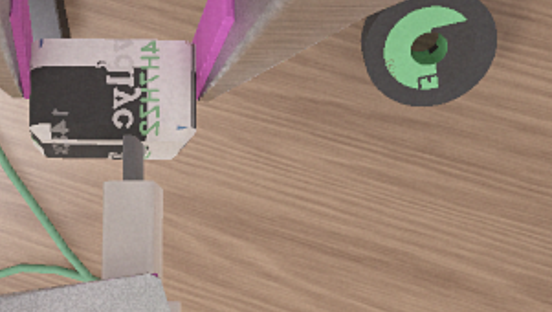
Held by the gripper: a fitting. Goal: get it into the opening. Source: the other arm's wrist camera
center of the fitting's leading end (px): (134, 140)
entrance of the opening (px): (140, 150)
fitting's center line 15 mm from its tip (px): (133, 235)
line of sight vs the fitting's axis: 78°
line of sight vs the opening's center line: 79°

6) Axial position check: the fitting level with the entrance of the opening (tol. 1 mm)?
yes
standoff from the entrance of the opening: 0.1 mm
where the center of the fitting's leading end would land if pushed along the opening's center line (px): (134, 139)
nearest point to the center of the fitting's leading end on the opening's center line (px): (140, 151)

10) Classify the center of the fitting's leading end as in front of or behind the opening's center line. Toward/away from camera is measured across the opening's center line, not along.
in front

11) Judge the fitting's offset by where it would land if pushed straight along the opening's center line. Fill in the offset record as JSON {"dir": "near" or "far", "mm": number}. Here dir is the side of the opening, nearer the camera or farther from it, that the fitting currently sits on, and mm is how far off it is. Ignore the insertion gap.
{"dir": "near", "mm": 9.2}

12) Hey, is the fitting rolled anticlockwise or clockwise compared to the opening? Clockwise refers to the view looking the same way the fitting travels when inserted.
anticlockwise
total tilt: 0°
